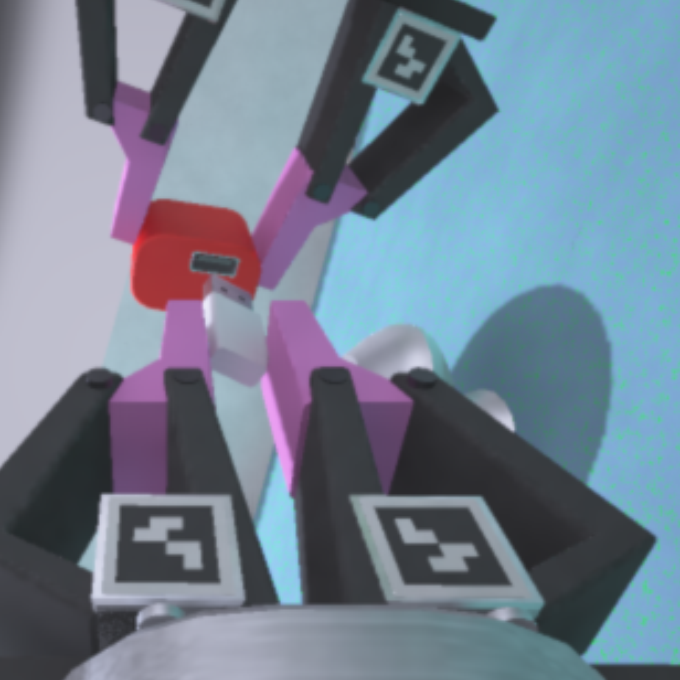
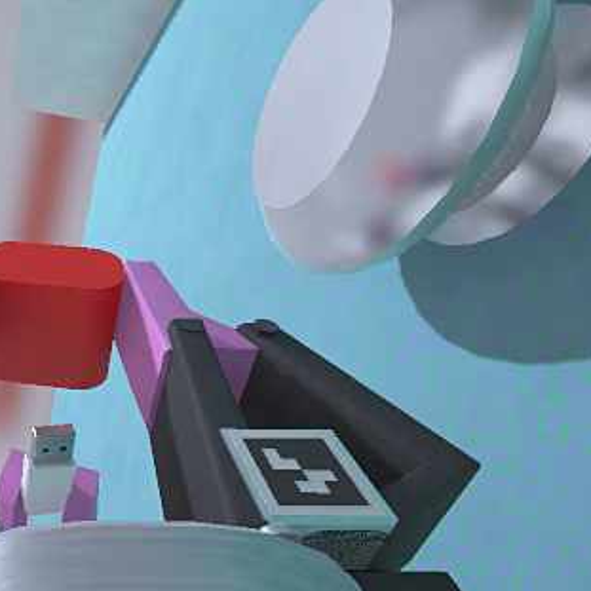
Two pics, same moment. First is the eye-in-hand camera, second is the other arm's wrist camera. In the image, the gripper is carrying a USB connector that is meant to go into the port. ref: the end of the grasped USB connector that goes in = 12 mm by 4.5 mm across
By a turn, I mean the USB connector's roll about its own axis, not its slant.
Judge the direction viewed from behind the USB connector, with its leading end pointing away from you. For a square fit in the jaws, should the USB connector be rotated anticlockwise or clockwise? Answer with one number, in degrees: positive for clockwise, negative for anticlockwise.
-29
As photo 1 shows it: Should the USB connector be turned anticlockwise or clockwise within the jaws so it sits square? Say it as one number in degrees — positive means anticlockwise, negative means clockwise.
29
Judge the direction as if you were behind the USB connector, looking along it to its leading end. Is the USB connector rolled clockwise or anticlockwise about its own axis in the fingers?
clockwise
